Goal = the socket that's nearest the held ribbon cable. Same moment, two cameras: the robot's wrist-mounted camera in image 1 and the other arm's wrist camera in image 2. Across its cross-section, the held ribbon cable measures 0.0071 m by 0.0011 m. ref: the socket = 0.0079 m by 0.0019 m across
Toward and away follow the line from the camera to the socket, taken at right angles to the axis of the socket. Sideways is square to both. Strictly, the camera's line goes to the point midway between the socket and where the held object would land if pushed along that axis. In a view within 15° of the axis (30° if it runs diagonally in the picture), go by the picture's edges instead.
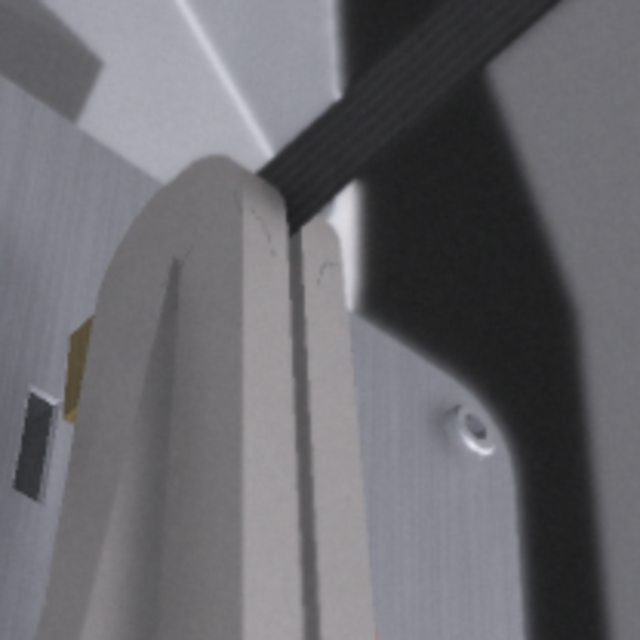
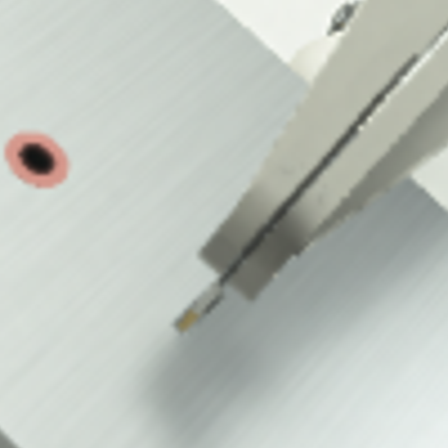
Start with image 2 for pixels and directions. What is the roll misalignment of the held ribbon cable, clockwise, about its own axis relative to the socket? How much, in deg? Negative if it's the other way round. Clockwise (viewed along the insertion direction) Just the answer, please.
-2
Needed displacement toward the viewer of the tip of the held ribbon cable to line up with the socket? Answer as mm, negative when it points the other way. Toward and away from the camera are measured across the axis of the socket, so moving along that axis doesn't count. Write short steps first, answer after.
Image 2: leading end at [197, 310], socket at [199, 310]
Image 1: leading end at [73, 380], socket at [36, 443]
Let g be the gap along the axis, d the offset away from image 2's camera, and s the offset to the right in image 2
s ≈ -0.1 mm
In image 2 it looks -0.1 mm out along the axis: 0.66 g + 0.75 d = -0.1
In image 1 it looks 4.2 mm out along the axis: 0.76 g - 0.54 d - 0.37 s = 4.2
Solving: g = 3.3 mm, d = -3.0 mm
=> -3.0
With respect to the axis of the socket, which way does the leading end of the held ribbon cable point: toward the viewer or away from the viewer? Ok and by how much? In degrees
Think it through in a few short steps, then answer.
If it were straight, the held ribbon cable would be seen about 41° from end-on
It's seen about 39° from end-on
Its rear end leans 41 - 39 = 2° toward the viewer, so its leading end points away from the viewer
=> 2 degrees away
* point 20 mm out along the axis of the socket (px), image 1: [244, 275]
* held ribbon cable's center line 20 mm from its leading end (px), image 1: [281, 196]
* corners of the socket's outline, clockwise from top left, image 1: [32, 388], [56, 403], [40, 500], [15, 485]
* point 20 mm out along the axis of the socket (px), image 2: [280, 213]
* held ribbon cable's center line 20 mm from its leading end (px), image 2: [278, 217]
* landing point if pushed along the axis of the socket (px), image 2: [185, 325]
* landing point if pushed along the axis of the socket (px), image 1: [41, 406]
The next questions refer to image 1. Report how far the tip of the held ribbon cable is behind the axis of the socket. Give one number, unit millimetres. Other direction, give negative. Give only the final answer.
2.6
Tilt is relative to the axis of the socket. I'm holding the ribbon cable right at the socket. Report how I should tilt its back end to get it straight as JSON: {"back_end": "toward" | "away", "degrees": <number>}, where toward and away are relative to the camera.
{"back_end": "toward", "degrees": 2}
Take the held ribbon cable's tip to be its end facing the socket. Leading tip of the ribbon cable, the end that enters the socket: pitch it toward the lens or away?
Away
